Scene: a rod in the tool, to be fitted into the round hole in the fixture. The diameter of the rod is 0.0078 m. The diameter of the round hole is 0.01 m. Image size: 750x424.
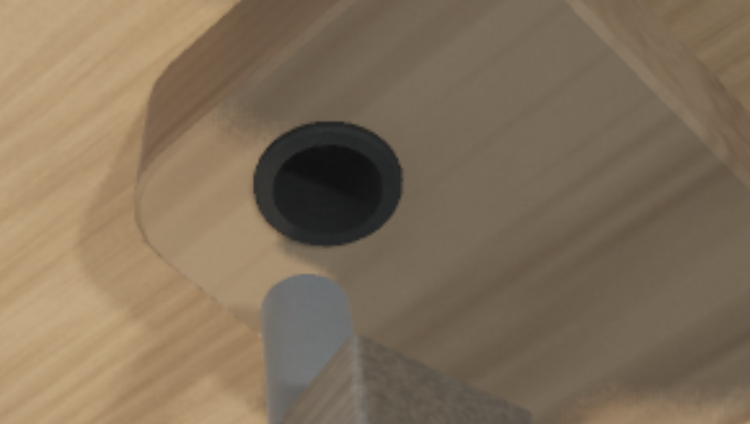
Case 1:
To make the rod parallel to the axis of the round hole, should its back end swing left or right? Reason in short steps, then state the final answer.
Tip at (304, 309)
10 mm back along its center line: (311, 376)
If it were straight, that would be at (303, 387)
The difference has a component of 8.1 px right
At about 12.24 px/mm, that's 8.1 / 12.24 = 0.7 mm
Its back end leans asin(0.7 / 10) = 4° that way, so its tip points left
So: left
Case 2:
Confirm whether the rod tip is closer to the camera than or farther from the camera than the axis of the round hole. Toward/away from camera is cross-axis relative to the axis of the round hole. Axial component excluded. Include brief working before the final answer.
Tip at (304, 309), round hole at (327, 190)
Gap along the axis ≈ 11.6 mm
Pushed straight in, it lands at (305, 229)
Its miss has a component of 38.1 px farther from the camera
Scale that way ≈ 8.79 px/mm
Offset = 38.1 / 8.79 = 4.3 mm
So: farther
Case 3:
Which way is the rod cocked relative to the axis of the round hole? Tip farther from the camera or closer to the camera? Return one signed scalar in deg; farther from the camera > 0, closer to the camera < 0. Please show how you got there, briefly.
Tip at (304, 309)
10 mm back along its center line: (311, 376)
If it were straight, that would be at (303, 387)
The difference has a component of 10.3 px closer to the camera
At about 8.87 px/mm, that's 10.3 / 8.87 = 1.2 mm
Its back end leans asin(1.2 / 10) = 7° that way, so its tip points farther from the camera
So: 7
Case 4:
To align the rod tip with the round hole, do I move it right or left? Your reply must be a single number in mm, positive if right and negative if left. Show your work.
Tip at (304, 309), round hole at (327, 190)
Gap along the axis ≈ 11.6 mm
Pushed straight in, it lands at (305, 229)
Its miss has a component of 21.5 px left
Scale that way ≈ 10.99 px/mm
Offset = 21.5 / 10.99 = 2.0 mm
So: 2.0
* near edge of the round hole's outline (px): (327, 144)
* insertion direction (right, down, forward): [0.11, -0.68, 0.72]
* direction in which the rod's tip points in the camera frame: [0.05, -0.59, 0.80]
